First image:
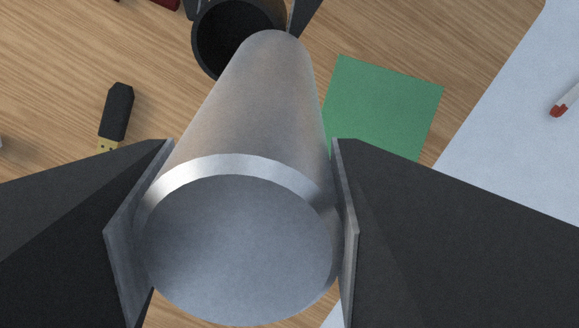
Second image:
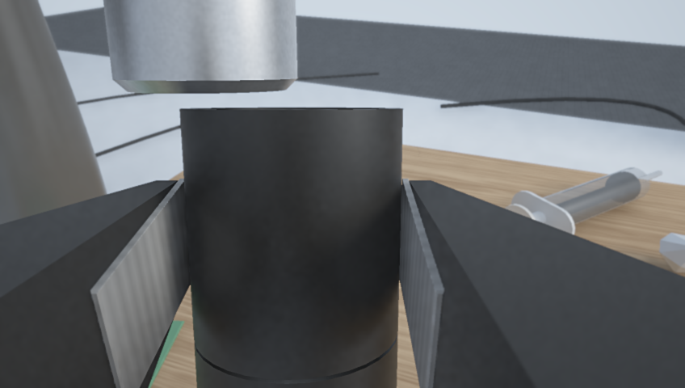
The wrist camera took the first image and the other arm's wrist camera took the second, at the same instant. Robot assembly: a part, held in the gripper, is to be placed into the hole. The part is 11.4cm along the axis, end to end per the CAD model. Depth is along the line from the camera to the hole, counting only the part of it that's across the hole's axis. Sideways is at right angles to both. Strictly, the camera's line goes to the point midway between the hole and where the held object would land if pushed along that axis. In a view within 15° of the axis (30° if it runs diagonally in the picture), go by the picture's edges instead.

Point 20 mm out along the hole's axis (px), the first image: (229, 57)
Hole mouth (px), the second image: (293, 108)
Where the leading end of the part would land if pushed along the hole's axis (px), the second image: (210, 107)
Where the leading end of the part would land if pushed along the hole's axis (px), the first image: (273, 67)
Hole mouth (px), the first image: (237, 43)
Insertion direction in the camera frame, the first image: [0.02, -0.50, 0.86]
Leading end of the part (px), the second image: (210, 90)
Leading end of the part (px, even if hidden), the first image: (272, 70)
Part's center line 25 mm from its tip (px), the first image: (269, 87)
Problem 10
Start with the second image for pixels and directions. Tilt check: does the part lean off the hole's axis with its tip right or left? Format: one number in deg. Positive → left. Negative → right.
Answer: -1
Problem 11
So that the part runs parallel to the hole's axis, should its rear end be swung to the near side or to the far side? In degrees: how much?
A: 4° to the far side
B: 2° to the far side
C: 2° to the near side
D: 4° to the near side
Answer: A
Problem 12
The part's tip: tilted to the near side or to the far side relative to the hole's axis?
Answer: Far side
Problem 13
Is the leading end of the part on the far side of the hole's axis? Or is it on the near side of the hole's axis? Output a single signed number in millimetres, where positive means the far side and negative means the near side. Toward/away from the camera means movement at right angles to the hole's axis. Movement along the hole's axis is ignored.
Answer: 9
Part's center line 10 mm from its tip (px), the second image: (205, 31)
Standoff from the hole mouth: 3 mm
